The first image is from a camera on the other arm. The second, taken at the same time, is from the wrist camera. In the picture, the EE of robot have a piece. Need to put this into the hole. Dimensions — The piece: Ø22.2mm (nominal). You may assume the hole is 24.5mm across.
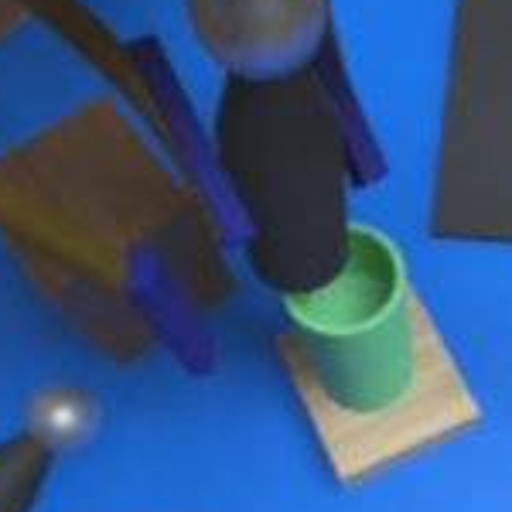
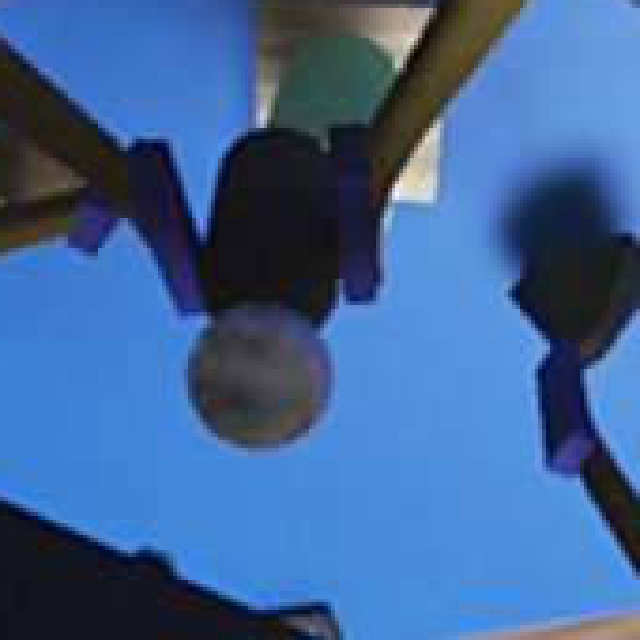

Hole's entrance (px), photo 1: (342, 277)
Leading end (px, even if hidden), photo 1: (299, 251)
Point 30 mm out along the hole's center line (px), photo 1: (323, 203)
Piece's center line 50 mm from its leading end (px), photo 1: (269, 76)
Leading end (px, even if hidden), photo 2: (277, 182)
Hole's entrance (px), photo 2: (315, 203)
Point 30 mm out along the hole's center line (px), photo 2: (296, 286)
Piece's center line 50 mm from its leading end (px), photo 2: (264, 325)
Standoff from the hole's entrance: 5.9 mm
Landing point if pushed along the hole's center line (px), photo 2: (281, 168)
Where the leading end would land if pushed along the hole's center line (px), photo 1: (303, 264)

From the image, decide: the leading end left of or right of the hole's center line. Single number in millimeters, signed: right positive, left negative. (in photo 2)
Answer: -7.9

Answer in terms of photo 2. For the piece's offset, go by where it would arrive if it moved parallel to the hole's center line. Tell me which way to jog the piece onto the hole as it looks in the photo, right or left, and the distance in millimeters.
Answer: Right, 7.9 millimeters

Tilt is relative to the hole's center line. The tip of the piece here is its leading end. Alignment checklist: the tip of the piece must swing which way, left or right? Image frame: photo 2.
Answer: right

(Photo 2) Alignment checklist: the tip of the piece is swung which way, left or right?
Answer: left

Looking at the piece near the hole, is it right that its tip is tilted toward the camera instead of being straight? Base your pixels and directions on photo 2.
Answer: No

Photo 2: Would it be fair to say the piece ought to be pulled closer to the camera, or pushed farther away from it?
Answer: pushed

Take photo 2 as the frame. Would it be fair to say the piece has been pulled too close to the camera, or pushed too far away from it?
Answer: pulled
